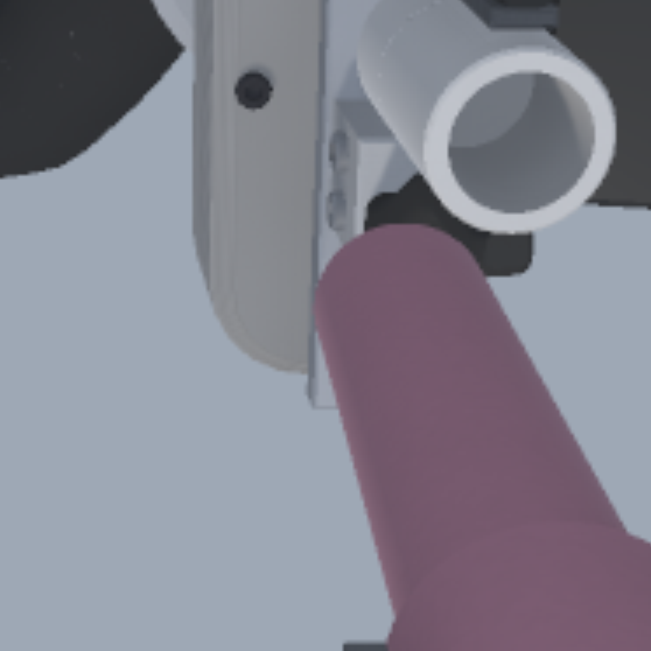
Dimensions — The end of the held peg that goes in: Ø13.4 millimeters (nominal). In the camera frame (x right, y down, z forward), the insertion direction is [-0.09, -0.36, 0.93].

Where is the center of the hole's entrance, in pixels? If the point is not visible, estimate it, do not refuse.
[521, 143]
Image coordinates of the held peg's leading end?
[398, 301]
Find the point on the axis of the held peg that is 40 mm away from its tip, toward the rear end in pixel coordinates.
[499, 548]
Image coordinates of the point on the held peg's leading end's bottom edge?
[395, 369]
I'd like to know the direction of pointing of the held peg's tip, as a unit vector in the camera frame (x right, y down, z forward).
[-0.01, -0.30, 0.95]
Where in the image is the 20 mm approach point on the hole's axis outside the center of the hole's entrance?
[591, 220]
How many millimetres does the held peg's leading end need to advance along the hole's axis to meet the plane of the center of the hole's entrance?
28.7 mm
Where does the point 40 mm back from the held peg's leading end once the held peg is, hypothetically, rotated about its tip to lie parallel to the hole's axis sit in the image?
[554, 582]
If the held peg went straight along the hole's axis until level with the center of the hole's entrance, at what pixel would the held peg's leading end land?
[329, 177]
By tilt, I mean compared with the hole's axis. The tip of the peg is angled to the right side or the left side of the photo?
It is angled to the right side.
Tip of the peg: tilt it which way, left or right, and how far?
5° to the left
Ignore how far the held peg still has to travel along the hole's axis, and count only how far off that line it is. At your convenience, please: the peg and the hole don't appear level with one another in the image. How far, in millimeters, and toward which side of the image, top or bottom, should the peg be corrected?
Toward the top, 2.8 mm
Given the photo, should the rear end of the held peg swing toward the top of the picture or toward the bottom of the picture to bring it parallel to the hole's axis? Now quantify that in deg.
Down, 3°
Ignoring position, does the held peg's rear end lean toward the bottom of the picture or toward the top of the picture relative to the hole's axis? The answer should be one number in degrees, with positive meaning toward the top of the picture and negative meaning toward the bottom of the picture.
3
